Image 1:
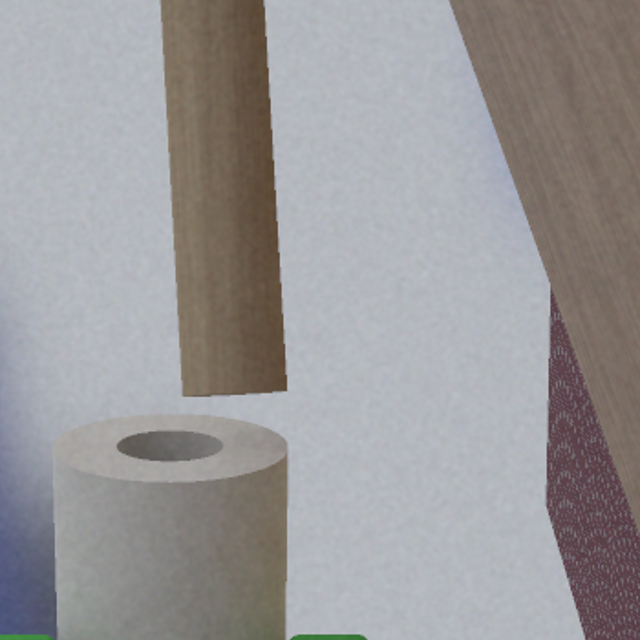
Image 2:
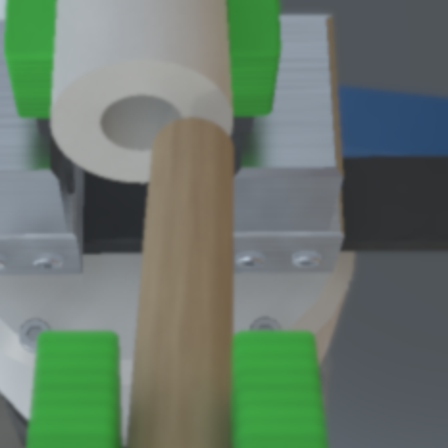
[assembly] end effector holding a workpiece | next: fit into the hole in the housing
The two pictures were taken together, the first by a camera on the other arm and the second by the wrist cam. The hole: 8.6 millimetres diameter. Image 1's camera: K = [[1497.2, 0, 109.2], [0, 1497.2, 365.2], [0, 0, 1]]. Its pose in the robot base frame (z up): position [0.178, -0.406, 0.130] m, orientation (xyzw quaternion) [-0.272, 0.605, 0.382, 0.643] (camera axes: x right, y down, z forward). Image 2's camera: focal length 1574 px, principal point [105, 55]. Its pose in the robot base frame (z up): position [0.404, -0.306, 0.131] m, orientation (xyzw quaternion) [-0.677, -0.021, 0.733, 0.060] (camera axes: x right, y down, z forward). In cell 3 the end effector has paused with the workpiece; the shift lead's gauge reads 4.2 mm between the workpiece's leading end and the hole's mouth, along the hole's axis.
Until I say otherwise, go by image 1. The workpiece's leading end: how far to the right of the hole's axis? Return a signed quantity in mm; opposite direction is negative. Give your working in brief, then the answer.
Tip at [234, 393], hole at [169, 445]
Gap along the axis ≈ 4.2 mm
Pushed straight in, it lands at [234, 444]
Its miss has a component of 64.8 px to the right
Scale that way ≈ 12.53 px/mm
Offset = 64.8 / 12.53 = 5.2 mm
Answer: 5.2
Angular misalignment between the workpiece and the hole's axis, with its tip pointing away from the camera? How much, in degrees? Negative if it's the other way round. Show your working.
If it were straight, the workpiece would be seen about 75° from end-on
It's seen about 91° from end-on
Its tail end leans 91 - 75 = 16° further from the camera, so its tip points nearer to the camera
Answer: -16
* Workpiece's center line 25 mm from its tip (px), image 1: [216, 82]
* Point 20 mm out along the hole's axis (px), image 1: [168, 195]
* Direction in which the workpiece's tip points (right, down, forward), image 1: [0.05, 1.00, -0.05]
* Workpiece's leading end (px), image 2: [192, 152]
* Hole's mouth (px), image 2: [141, 123]
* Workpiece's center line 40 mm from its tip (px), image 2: [180, 420]
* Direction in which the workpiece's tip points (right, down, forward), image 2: [0.07, -0.48, 0.87]
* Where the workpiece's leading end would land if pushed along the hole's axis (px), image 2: [191, 121]
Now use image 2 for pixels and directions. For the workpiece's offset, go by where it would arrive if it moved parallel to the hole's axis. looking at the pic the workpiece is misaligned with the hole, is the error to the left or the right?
to the right
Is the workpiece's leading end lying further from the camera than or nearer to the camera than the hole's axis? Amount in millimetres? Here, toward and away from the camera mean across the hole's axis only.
Nearer, 0.1 mm
